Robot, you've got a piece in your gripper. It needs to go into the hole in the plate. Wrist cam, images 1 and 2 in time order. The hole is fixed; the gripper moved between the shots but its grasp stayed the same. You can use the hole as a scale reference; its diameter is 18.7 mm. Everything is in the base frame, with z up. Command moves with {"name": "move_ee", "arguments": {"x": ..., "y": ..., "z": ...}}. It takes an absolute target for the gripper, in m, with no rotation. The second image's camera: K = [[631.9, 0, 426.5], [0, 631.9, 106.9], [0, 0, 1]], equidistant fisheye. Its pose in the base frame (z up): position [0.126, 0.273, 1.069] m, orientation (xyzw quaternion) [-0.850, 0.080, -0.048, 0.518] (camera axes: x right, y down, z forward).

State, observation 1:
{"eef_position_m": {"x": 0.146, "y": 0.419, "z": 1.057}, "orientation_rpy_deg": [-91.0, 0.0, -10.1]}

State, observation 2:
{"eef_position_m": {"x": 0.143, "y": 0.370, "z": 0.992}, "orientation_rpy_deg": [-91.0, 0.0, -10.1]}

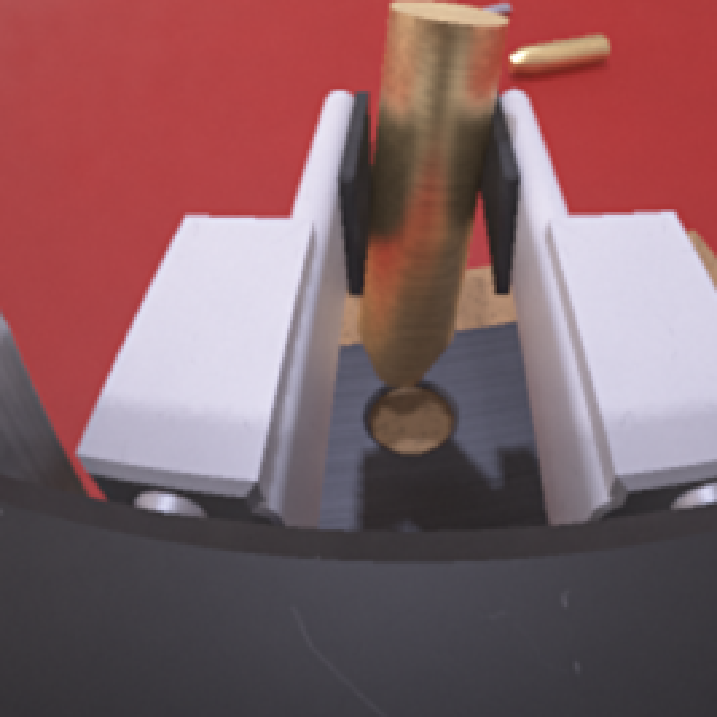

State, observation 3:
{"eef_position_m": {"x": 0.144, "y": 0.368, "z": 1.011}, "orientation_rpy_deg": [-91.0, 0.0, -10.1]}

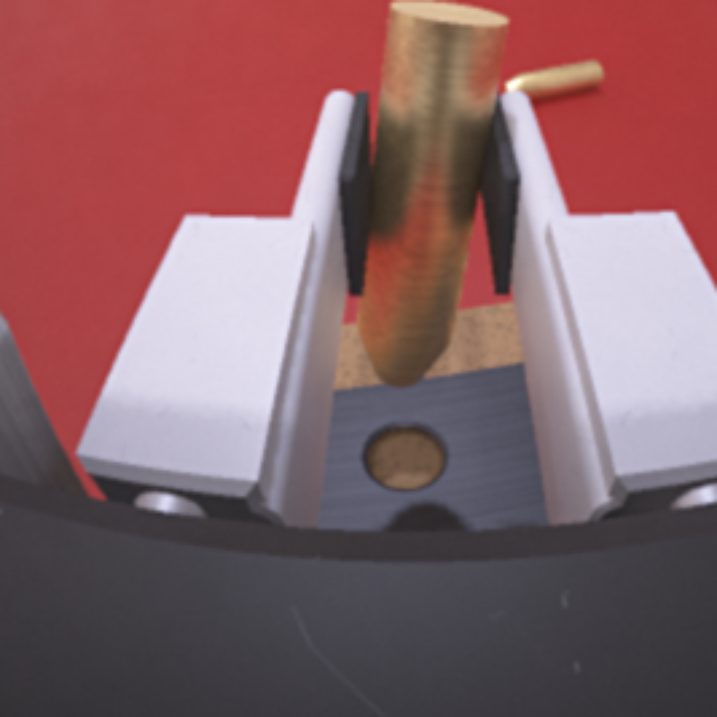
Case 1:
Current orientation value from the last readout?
[-91.0, 0.0, -10.1]
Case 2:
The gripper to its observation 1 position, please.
{"name": "move_ee", "arguments": {"x": 0.146, "y": 0.419, "z": 1.057}}
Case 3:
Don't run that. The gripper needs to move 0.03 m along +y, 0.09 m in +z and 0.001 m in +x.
{"name": "move_ee", "arguments": {"x": 0.145, "y": 0.398, "z": 1.101}}
